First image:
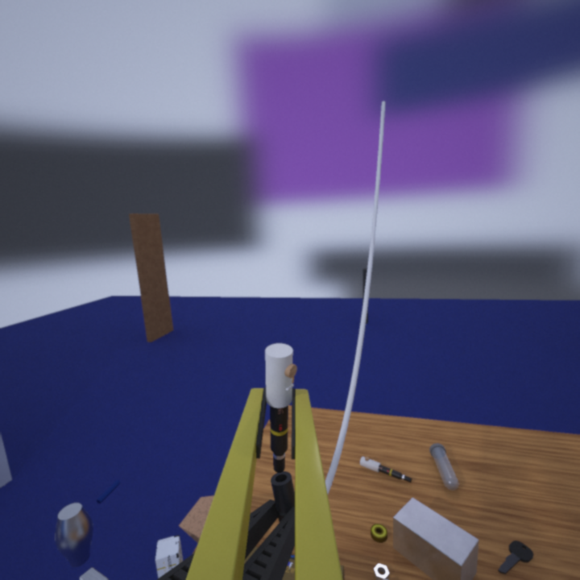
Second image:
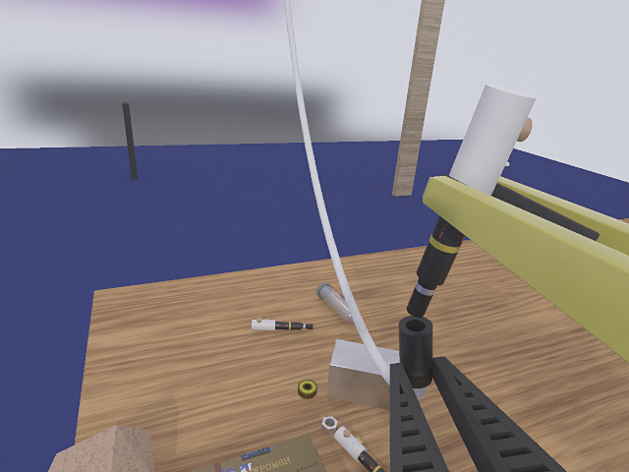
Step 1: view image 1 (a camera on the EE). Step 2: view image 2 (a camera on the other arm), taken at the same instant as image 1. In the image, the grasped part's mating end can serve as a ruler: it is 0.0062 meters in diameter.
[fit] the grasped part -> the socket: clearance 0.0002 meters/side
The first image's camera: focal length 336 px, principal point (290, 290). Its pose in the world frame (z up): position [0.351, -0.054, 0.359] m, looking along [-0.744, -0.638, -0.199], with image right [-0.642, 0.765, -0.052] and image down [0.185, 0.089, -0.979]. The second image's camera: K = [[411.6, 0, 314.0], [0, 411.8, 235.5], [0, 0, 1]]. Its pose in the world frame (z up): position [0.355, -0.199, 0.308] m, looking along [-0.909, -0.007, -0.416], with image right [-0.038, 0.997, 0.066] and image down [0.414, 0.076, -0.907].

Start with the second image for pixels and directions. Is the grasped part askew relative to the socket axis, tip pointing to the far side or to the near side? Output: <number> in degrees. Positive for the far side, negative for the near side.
+1

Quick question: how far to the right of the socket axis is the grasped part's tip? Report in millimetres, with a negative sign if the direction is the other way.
-0.1

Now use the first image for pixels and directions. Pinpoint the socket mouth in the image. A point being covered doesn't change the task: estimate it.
(281, 478)

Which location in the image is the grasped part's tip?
(279, 468)

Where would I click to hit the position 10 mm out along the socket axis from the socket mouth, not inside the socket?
(277, 460)

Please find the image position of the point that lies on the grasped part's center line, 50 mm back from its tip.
(279, 390)

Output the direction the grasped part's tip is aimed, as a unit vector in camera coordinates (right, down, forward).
[-0.01, 0.94, 0.35]

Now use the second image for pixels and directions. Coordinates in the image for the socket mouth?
(415, 325)

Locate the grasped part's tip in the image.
(415, 311)

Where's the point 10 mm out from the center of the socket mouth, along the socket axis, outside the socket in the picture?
(415, 300)

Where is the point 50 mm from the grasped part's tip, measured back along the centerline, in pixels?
(475, 173)

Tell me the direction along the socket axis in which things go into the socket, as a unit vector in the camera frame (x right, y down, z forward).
[0.11, 0.91, 0.41]

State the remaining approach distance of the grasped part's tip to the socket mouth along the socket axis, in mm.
5.6 mm

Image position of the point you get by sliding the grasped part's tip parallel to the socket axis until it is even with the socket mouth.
(415, 325)

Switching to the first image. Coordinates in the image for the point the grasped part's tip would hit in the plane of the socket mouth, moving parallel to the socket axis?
(281, 478)
